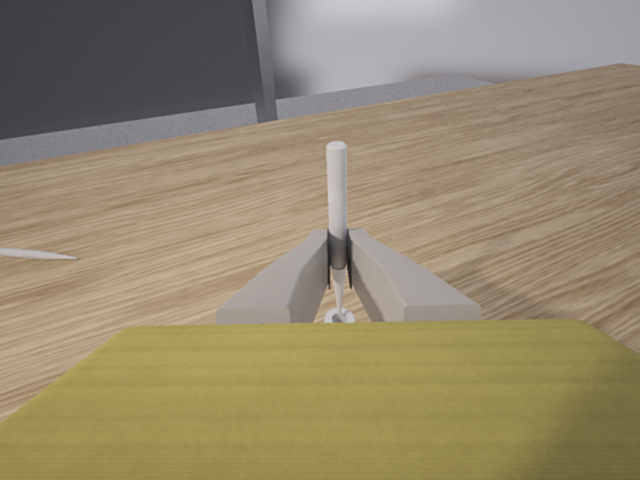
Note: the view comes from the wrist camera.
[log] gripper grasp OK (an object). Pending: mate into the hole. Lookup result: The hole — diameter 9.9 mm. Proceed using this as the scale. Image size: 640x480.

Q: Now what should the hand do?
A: Move the object 1.1 mm to the near side. Then guide it straight in.

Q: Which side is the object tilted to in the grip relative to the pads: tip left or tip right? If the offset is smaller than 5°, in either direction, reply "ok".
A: ok
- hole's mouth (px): (339, 318)
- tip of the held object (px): (339, 313)
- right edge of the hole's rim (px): (347, 318)
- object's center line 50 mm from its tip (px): (338, 249)
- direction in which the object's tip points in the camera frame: [0.05, 0.82, 0.57]
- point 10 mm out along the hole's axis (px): (339, 307)
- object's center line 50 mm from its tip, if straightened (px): (339, 250)
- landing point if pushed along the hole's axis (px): (339, 317)
